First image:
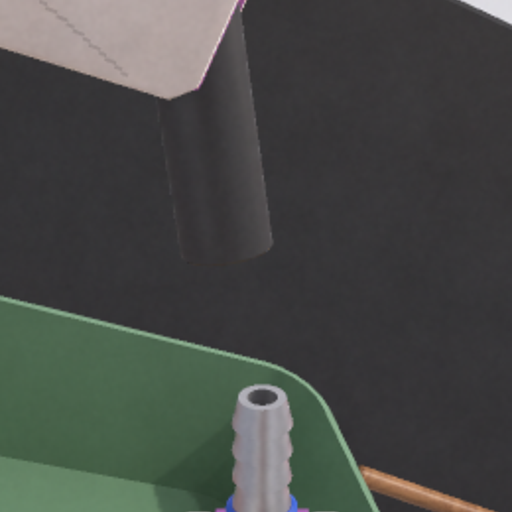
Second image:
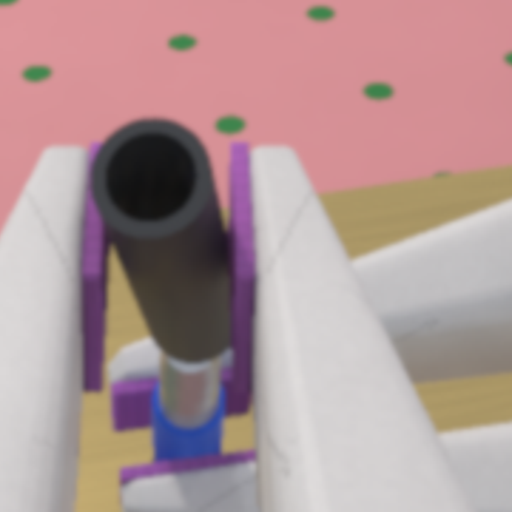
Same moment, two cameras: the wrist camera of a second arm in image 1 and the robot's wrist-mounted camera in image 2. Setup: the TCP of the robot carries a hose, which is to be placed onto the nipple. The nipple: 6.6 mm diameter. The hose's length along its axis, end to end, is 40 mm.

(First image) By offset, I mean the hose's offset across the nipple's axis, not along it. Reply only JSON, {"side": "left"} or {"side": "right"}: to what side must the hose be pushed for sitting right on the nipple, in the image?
{"side": "right"}
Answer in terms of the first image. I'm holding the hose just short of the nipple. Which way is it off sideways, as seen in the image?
Left.
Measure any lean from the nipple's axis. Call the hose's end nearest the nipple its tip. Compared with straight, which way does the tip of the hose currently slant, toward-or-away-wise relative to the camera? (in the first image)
Toward the camera
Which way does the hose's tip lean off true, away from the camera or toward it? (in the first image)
Toward
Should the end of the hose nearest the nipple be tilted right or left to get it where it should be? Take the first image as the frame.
left
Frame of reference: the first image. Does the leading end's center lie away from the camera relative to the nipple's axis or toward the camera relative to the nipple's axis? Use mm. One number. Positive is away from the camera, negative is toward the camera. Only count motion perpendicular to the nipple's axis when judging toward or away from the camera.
0.3
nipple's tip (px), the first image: [262, 397]
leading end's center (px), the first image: [227, 251]
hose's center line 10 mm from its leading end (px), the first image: [212, 156]
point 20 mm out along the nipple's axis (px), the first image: [263, 225]
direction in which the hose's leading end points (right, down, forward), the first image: [0.13, 0.95, 0.29]
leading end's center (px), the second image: [195, 314]
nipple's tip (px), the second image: [190, 348]
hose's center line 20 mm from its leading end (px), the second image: [175, 252]
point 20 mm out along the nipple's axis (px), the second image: [193, 264]
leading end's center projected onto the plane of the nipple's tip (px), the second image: [192, 383]
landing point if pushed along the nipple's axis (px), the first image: [228, 395]
